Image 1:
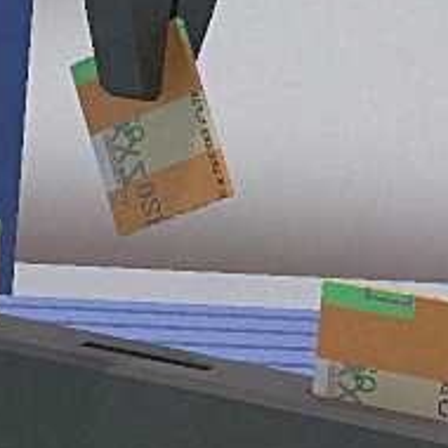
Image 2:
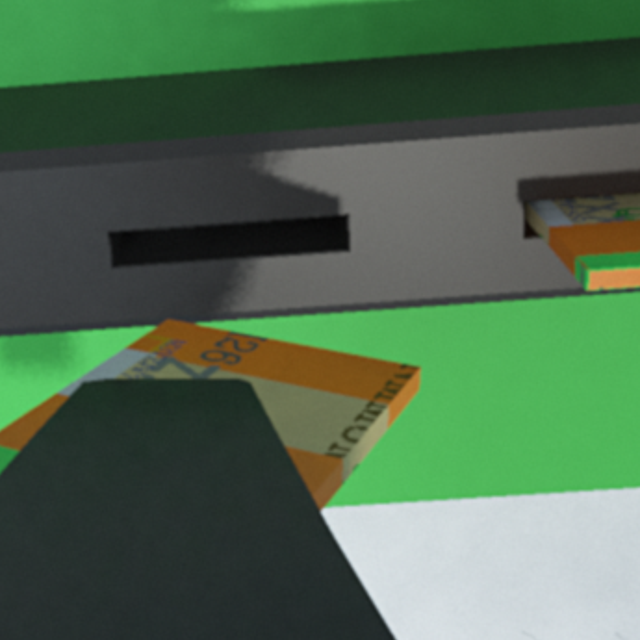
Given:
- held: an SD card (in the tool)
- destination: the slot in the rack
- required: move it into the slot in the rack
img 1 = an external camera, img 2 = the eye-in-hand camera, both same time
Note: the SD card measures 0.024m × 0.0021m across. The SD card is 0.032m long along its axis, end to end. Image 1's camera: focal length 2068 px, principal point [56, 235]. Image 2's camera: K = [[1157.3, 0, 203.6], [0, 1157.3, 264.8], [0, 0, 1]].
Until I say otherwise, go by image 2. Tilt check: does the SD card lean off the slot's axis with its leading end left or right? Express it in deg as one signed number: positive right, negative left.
25.9
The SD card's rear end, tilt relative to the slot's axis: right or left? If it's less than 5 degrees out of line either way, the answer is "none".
left
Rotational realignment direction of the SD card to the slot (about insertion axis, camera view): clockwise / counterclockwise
counterclockwise
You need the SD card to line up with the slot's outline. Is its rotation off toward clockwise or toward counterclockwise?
It's off toward clockwise.
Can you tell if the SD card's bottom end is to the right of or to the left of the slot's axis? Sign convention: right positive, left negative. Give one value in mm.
4.9
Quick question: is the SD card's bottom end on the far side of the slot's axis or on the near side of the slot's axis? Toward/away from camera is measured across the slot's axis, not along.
far side
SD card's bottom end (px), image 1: [176, 216]
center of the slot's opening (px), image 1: [145, 355]
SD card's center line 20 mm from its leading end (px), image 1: [143, 107]
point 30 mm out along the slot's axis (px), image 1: [159, 188]
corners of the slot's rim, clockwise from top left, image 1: [77, 344], [88, 341], [215, 367], [204, 370]
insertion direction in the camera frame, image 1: [-0.07, 0.98, 0.16]
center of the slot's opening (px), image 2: [229, 241]
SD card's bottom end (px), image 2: [288, 351]
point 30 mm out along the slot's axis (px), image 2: [231, 352]
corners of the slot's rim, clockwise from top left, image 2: [109, 232], [347, 215], [349, 250], [113, 267]
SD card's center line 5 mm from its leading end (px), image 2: [265, 372]
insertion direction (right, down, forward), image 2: [0.01, -0.33, 0.94]
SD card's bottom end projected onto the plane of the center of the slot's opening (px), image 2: [275, 256]
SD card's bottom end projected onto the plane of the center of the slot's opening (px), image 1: [163, 362]
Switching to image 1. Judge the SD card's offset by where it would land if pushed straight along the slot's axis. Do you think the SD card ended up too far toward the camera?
Yes
